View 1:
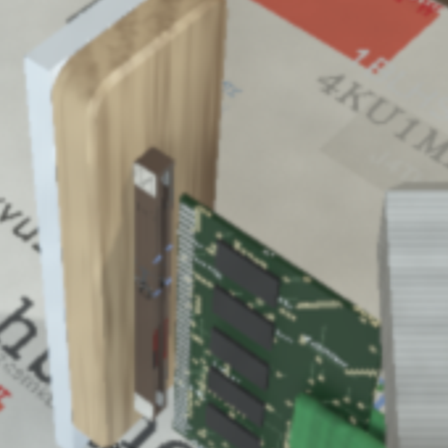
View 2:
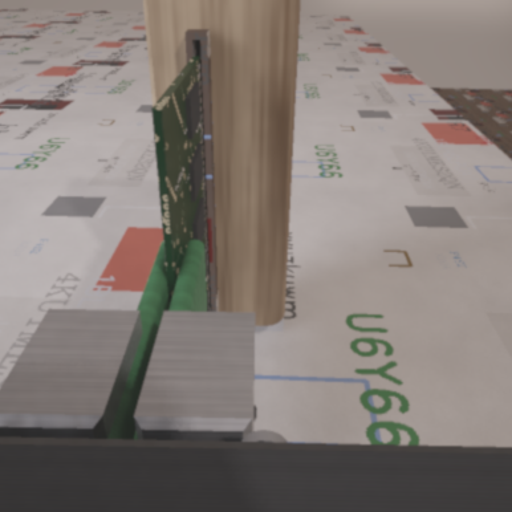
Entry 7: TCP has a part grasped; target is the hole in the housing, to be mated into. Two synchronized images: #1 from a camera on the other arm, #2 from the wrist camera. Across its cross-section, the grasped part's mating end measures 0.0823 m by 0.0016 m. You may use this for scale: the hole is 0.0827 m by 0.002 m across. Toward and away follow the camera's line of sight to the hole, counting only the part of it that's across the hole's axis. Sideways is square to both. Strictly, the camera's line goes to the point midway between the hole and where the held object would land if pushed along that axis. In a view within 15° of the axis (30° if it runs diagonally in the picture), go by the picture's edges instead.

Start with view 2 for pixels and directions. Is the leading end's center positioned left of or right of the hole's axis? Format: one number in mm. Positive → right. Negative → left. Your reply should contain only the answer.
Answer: +1.1
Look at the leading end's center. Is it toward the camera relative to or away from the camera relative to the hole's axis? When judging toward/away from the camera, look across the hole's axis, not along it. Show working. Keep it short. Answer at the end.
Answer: View 2: leading end at (203, 212), hole at (203, 196)
View 1: leading end at (177, 322), hole at (162, 304)
Let g be the gap along the axis, d the offset away from view 2's camera, and s the offset to the right in view 2
s ≈ 1.1 mm
In view 2 it looks 4.3 mm out along the axis: 0.44 g + 0.9 d - 0.01 s = 4.3
In view 1 it looks 4.7 mm out along the axis: 0.93 g + 0.27 d + 0.25 s = 4.7
Solving: g = 3.9 mm, d = 2.9 mm
Answer: away
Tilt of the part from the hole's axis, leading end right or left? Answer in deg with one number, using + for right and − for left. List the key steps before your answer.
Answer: Leading end at (203, 212)
10 mm back along its center line: (198, 230)
If it were straight, that would be at (198, 230)
The difference has a component of 0.3 px left
At about 3.92 px/mm, that's 0.3 / 3.92 = 0.1 mm
Its back end leans asin(0.1 / 10) = 1° that way, so its leading end points right
Answer: +1
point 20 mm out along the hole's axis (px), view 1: (238, 358)
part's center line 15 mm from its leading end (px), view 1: (234, 362)
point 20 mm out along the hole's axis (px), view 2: (194, 231)
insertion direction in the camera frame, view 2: [0.01, -0.49, 0.87]
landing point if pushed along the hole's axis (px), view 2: (204, 206)
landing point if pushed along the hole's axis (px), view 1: (163, 312)
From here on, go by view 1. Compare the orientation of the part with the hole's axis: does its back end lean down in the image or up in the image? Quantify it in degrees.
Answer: 0°
